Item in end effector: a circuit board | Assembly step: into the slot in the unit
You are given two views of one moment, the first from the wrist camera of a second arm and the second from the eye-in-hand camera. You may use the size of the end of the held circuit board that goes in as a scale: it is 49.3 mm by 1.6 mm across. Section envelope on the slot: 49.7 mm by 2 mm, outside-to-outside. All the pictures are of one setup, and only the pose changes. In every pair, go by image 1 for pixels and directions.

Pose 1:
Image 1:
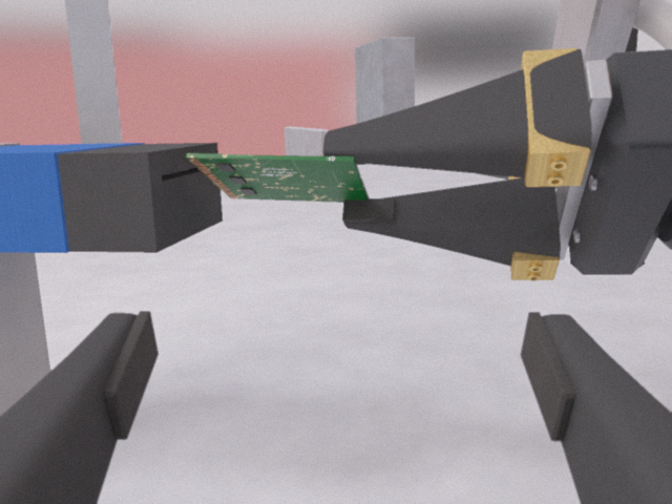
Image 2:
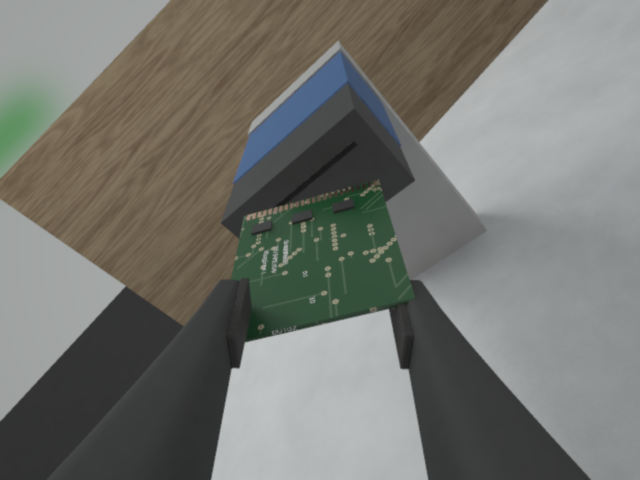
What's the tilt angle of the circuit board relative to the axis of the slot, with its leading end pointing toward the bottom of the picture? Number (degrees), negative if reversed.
-2
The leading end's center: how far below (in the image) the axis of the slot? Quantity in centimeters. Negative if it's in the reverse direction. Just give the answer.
+0.26

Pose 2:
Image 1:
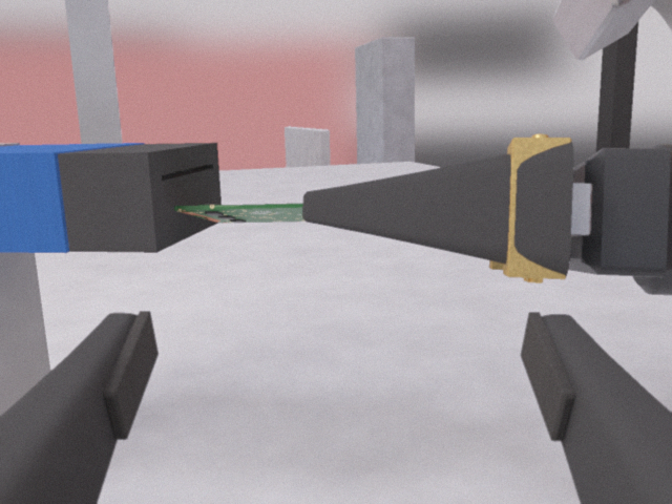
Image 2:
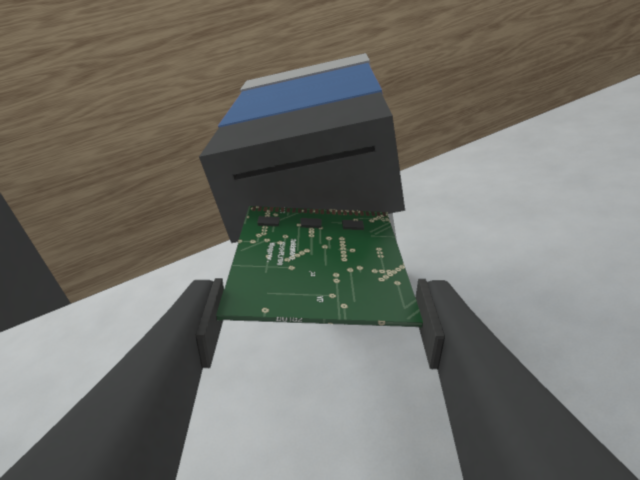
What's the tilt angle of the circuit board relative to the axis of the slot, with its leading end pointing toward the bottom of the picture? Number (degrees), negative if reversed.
+1
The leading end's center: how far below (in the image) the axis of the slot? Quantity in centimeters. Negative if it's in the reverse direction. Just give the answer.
+1.74

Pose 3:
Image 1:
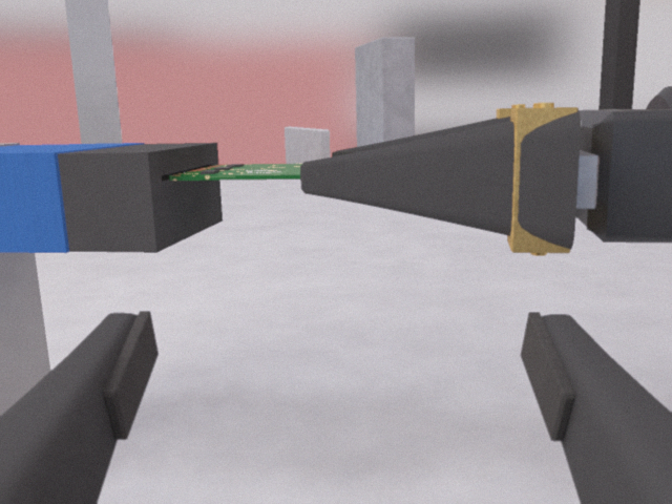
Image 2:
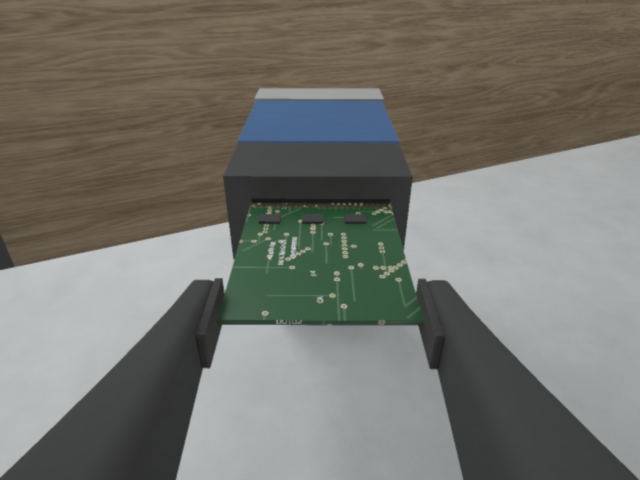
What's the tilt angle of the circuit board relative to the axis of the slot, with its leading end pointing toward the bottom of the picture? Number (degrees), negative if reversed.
0
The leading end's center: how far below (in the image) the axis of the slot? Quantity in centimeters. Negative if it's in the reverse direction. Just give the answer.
0.00

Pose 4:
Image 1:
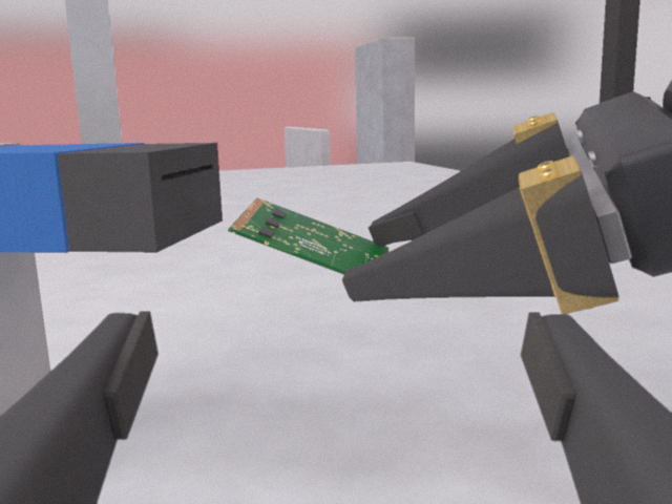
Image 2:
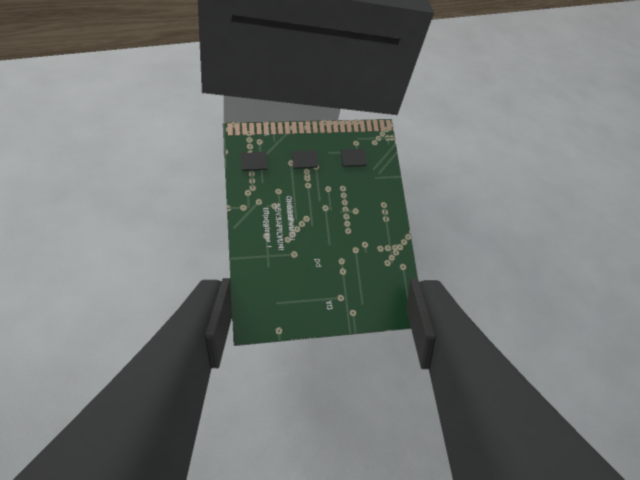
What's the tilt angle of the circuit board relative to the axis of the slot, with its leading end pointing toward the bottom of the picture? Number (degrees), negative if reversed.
-21
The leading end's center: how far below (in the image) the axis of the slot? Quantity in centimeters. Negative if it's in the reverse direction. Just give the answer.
+1.62

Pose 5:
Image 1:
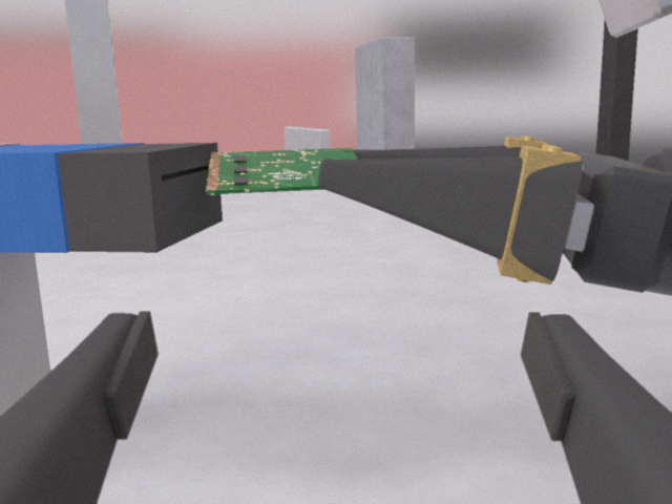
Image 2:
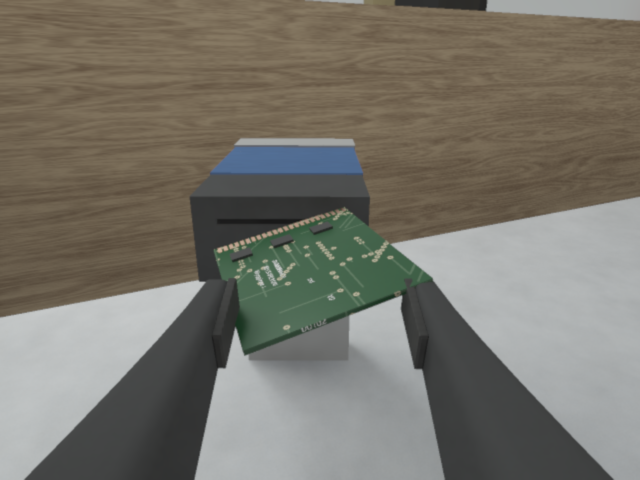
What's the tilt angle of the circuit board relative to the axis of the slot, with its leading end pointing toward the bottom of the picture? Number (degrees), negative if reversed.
+2
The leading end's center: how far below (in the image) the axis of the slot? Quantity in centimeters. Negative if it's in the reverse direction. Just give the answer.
+0.01
